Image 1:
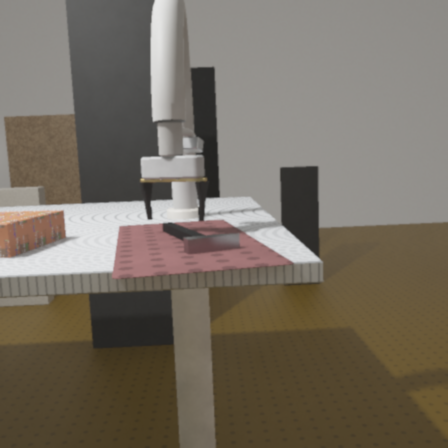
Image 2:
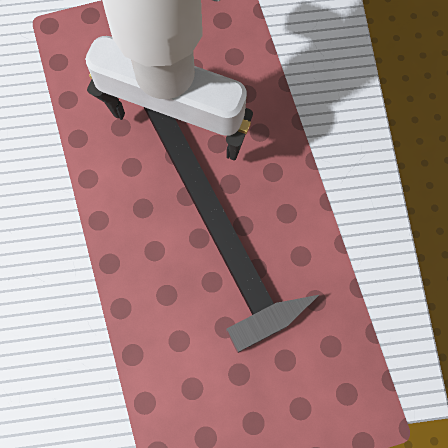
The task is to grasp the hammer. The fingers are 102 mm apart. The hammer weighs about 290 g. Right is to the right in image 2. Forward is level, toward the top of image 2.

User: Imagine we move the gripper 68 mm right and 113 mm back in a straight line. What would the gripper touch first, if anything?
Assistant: Nothing
